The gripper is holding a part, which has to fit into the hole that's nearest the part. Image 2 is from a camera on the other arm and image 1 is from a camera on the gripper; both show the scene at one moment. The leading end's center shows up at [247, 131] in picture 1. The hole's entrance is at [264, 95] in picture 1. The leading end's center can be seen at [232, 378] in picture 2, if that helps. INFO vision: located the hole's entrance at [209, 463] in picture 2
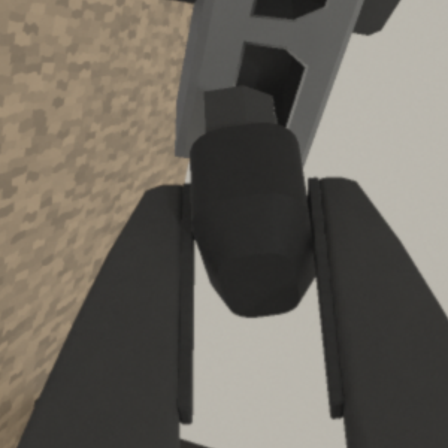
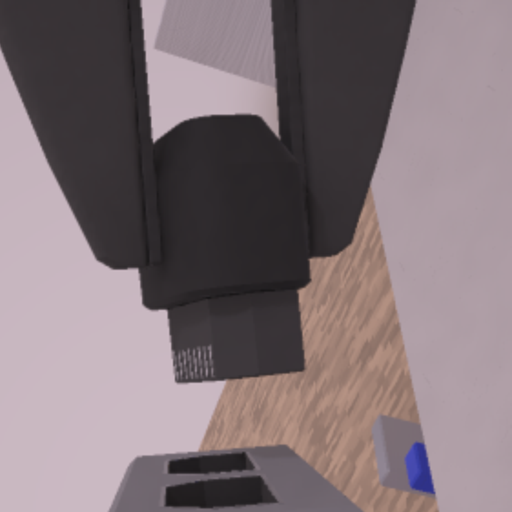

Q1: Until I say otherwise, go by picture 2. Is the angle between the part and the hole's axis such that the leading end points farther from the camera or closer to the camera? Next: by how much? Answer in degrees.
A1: closer, 1 degree
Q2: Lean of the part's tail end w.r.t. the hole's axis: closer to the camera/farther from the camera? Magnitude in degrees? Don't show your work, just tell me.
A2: farther, 1 degree
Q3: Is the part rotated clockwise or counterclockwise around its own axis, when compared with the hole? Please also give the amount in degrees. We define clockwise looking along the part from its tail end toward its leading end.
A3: counterclockwise, 20 degrees
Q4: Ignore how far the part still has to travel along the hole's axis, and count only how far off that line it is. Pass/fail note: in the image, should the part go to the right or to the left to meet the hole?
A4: To the left
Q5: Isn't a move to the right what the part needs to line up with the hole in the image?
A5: No
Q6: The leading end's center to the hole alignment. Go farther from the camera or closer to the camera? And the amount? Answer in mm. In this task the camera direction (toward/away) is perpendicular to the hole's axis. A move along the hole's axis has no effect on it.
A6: farther, 1.3 mm
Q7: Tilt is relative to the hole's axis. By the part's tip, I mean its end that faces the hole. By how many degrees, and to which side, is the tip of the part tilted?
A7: 2° to the right
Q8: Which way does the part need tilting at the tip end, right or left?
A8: Left
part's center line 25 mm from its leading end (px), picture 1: [258, 266]
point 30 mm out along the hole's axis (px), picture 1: [274, 242]
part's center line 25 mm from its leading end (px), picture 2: [209, 161]
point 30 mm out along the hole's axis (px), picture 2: [189, 210]
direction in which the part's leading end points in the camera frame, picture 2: [0.11, 0.98, 0.16]
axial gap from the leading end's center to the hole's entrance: 10.2 mm
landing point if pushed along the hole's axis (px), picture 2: [238, 462]
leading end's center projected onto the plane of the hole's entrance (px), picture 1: [245, 86]
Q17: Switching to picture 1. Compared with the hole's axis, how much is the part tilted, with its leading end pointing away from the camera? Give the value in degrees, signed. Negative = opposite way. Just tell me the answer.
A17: -1
